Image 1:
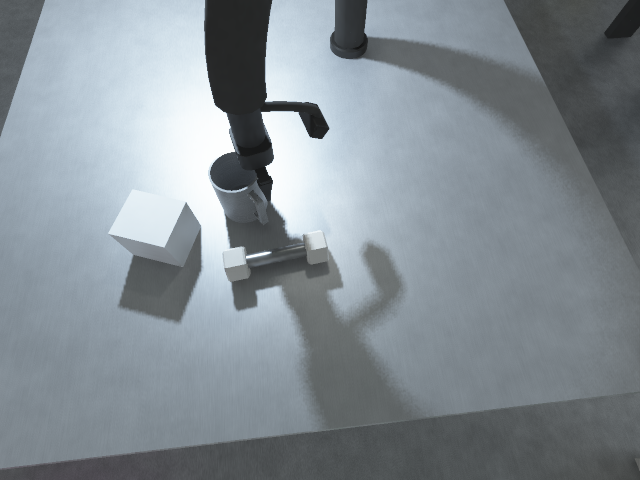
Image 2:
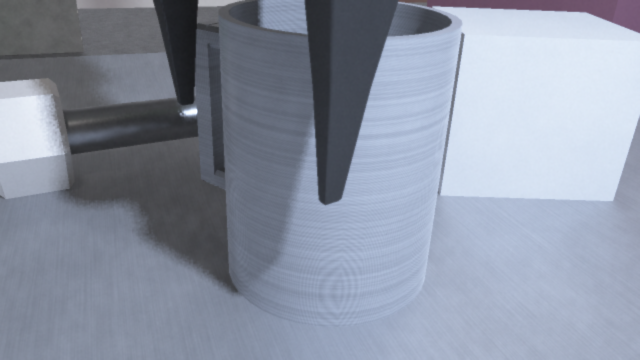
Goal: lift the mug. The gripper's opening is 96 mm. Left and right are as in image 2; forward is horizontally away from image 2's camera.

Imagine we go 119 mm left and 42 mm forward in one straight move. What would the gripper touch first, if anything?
Nothing
